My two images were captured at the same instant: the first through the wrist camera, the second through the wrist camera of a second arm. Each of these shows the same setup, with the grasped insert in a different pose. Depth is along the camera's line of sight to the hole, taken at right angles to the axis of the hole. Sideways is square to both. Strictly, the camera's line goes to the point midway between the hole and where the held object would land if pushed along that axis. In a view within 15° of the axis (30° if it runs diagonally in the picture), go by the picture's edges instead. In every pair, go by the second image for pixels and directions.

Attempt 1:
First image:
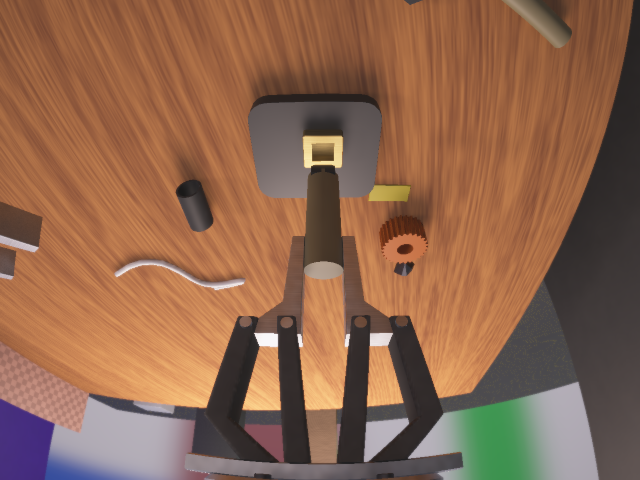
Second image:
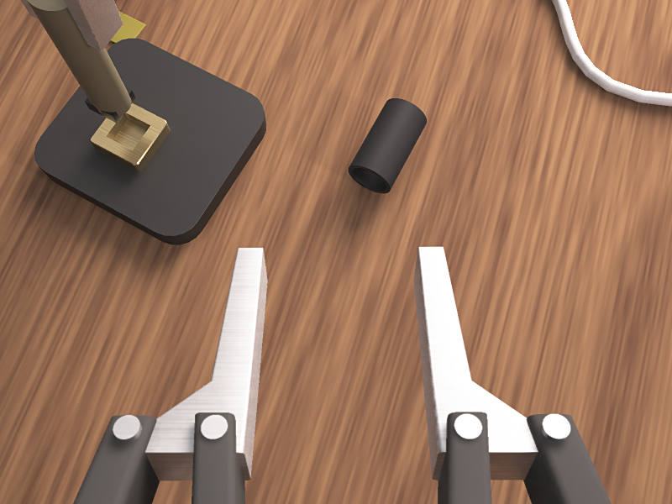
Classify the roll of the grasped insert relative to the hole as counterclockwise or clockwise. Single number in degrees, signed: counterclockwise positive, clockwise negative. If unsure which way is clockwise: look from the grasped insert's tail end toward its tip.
0
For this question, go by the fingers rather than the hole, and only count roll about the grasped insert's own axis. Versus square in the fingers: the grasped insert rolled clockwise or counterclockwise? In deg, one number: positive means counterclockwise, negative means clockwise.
0
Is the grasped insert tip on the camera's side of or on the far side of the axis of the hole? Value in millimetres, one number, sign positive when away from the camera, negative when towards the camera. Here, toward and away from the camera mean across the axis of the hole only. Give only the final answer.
0.0
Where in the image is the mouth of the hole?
[128, 130]
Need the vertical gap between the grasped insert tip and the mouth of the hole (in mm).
17.9

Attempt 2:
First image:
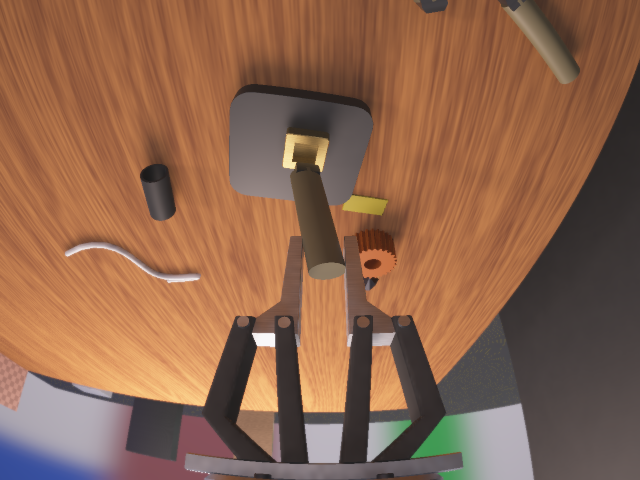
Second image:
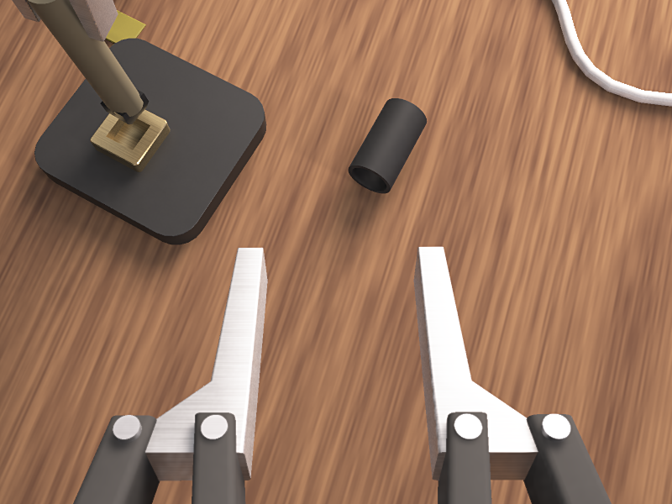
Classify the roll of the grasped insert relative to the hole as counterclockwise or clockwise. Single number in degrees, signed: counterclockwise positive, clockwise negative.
-6
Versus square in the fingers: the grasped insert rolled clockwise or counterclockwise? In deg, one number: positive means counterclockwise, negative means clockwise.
-16
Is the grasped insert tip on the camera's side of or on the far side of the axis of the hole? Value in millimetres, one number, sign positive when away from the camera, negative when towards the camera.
3.1
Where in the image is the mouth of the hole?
[128, 130]
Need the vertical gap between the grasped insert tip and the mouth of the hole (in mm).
6.6

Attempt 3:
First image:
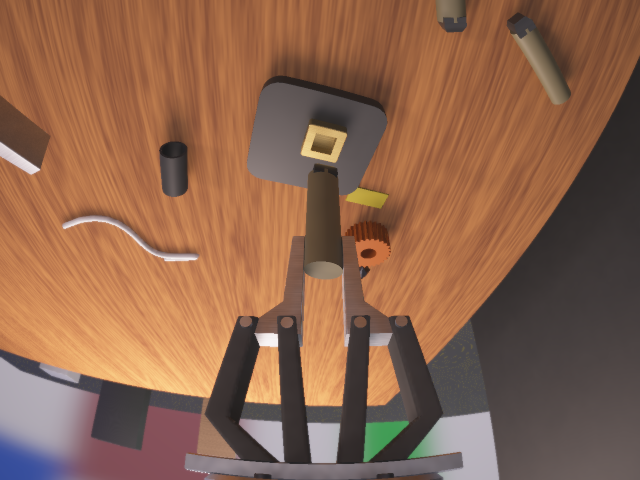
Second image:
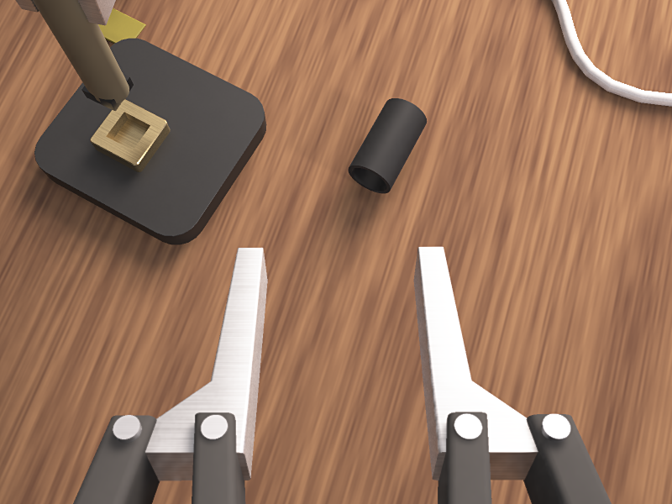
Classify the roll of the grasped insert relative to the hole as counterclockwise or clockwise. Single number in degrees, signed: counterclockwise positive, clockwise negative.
2
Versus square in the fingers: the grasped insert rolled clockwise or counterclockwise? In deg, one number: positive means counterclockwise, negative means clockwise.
-15
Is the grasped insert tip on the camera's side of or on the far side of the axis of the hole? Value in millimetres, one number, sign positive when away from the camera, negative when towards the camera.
1.0
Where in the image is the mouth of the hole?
[128, 130]
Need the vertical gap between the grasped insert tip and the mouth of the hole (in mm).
23.9
